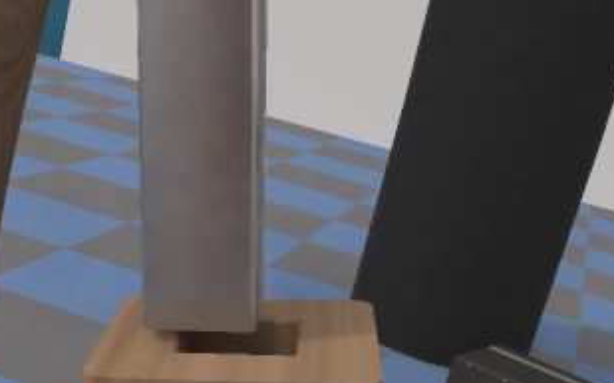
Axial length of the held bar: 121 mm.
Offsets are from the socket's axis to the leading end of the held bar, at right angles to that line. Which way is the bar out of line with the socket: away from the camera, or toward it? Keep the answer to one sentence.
It is out of line away from the camera.
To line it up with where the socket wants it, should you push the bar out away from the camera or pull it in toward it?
Pull in
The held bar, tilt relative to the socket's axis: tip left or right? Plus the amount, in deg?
0°
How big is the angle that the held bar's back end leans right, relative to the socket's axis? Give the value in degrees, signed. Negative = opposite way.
0
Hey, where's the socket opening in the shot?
(239, 334)
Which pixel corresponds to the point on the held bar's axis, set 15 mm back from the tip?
(204, 149)
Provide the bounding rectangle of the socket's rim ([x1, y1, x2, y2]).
[175, 316, 298, 355]
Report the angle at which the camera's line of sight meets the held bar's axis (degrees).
73
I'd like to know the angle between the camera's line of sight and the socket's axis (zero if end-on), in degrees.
72
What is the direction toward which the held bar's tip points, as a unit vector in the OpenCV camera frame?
[0.01, 0.95, 0.33]
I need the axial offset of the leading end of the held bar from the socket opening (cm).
0.1
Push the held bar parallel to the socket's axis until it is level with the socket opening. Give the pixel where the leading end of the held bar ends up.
(204, 326)
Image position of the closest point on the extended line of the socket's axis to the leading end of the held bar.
(239, 322)
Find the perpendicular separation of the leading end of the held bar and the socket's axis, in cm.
0.4
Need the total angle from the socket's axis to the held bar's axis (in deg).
0
